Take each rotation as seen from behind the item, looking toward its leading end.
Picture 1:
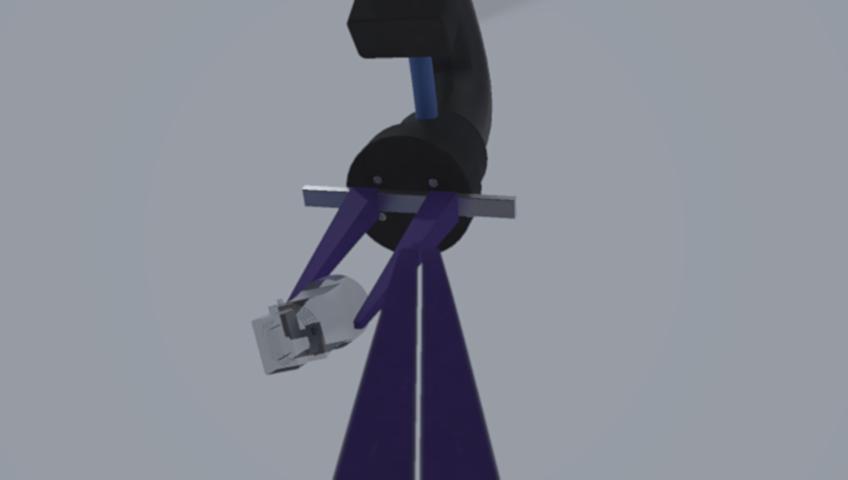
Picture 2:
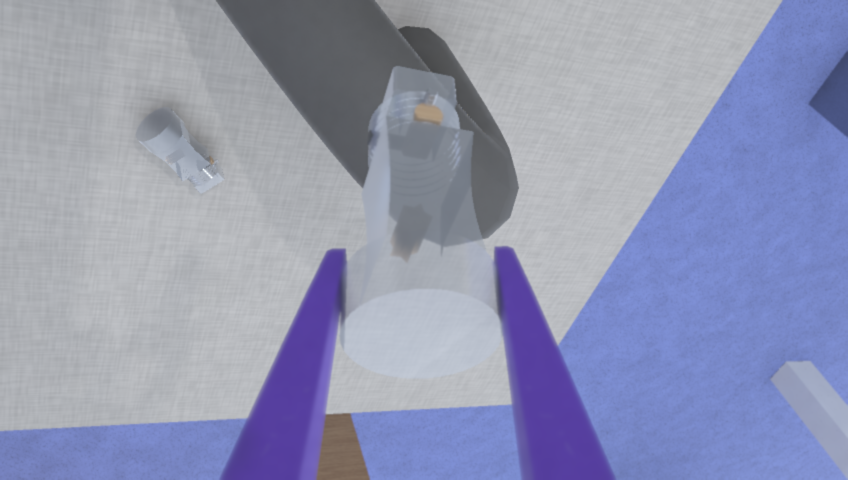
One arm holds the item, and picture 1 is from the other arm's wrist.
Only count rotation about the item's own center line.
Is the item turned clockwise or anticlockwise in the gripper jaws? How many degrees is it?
clockwise, 16.3°
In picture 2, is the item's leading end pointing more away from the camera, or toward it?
away
